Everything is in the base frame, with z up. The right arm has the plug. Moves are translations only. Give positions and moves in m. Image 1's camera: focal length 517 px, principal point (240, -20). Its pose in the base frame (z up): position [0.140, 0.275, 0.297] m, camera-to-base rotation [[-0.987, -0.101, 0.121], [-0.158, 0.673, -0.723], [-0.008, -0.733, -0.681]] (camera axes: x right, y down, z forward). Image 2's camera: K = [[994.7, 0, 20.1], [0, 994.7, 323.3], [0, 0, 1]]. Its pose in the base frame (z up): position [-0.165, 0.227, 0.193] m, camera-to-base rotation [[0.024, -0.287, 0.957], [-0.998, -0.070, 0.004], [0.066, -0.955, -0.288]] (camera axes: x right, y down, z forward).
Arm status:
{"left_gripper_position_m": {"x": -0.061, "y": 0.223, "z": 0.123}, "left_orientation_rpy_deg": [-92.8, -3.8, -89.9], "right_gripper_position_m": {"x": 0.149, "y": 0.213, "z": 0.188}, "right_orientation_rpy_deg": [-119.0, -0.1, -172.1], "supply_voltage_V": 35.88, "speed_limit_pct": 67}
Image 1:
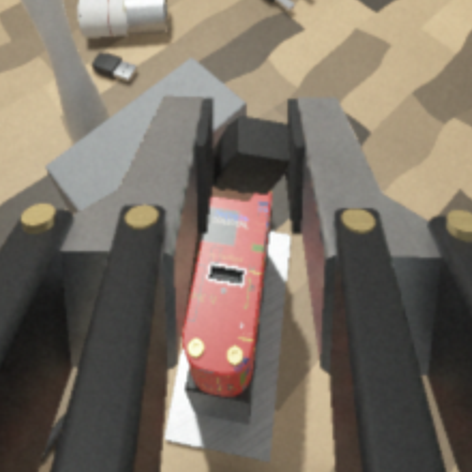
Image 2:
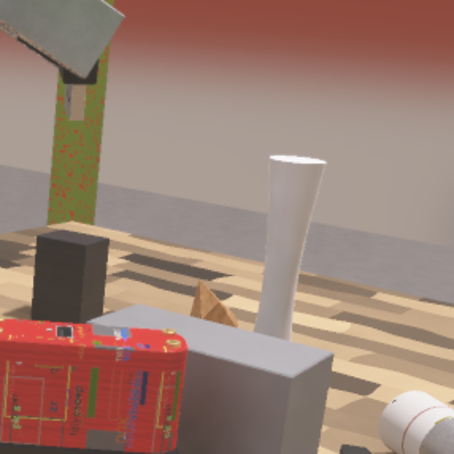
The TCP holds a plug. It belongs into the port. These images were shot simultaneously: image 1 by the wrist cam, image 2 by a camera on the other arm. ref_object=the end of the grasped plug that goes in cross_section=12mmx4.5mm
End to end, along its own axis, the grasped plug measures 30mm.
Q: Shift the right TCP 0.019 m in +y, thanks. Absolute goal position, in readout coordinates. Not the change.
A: {"x": 0.149, "y": 0.232, "z": 0.188}

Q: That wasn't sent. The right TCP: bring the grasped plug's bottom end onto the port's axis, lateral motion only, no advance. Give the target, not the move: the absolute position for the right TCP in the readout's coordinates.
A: {"x": 0.152, "y": 0.210, "z": 0.188}
